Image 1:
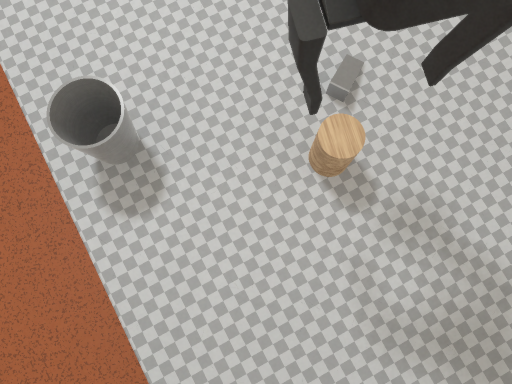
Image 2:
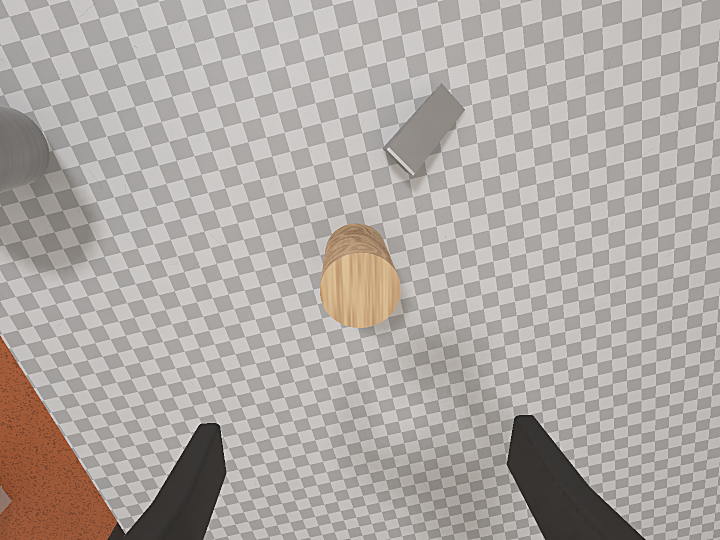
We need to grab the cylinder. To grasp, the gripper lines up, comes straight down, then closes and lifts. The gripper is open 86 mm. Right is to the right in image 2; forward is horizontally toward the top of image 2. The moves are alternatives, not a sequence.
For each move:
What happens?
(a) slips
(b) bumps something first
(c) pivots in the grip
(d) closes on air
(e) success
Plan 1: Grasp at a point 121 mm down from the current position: e
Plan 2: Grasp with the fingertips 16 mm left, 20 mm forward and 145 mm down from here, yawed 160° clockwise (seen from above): a
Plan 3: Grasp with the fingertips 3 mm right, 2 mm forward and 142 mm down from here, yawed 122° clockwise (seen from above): e
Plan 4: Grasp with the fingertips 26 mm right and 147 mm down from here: b
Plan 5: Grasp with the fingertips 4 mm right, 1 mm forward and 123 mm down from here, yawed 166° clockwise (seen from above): e
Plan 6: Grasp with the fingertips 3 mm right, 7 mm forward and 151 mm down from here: e
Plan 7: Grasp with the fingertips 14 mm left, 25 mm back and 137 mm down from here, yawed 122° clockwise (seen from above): b
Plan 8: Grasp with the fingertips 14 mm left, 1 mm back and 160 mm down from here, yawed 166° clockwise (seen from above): e
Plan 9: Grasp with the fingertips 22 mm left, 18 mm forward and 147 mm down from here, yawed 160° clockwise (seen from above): a
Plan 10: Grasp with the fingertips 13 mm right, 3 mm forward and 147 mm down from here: e
